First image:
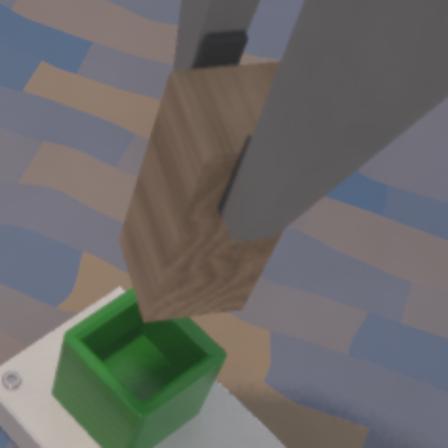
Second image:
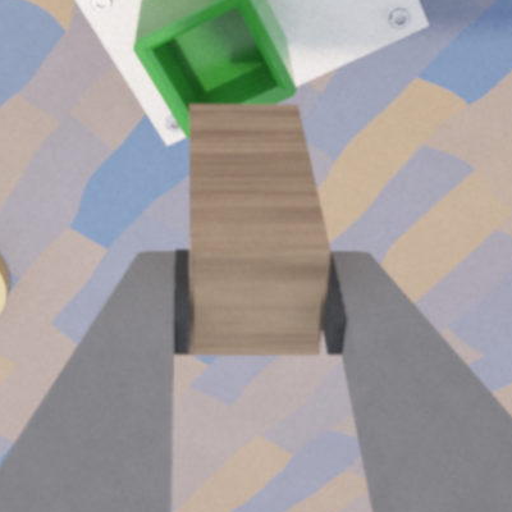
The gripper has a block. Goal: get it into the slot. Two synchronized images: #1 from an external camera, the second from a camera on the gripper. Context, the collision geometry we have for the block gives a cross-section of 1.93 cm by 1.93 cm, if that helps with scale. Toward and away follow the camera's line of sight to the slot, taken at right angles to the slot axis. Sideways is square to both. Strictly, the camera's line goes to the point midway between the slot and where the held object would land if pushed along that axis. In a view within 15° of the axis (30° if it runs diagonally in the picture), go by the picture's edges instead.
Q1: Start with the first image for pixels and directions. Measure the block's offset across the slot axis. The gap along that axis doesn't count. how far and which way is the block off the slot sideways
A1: 1.6 mm right

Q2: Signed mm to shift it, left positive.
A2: 1.6 mm

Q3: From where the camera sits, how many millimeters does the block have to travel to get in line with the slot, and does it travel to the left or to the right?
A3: 1.6 mm, to the left

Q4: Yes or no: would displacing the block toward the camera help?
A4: No

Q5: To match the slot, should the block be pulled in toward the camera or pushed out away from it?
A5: Pushed out

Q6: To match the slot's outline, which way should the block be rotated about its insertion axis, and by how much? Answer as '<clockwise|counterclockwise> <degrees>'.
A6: counterclockwise 28

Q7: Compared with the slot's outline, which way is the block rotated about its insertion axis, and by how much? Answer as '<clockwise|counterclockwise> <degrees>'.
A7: clockwise 28
